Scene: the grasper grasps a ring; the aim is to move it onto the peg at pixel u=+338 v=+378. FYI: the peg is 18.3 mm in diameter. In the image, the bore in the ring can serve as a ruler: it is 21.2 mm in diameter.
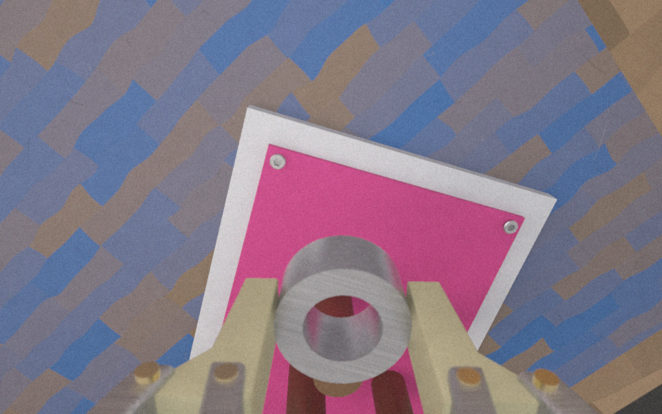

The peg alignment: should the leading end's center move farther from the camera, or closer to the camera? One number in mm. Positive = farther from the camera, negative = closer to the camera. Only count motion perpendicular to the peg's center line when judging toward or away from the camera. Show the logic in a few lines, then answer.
Leading end at x=341, y=288, peg at x=338, y=378
Gap along the axis ≈ 9.4 mm
Pushed straight on, it lands at x=339, y=273
Its miss has a component of 104.2 px closer to the camera
Scale that way ≈ 2.37 px/mm
Offset = 104.2 / 2.37 = 44.0 mm
Answer: 44.0
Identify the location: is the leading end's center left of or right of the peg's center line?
right
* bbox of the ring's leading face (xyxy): [282, 235, 400, 337]
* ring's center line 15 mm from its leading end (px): x=342, y=318
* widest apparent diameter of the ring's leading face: 119 px
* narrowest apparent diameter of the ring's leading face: 102 px
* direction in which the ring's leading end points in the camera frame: [0.00, -0.37, 0.93]
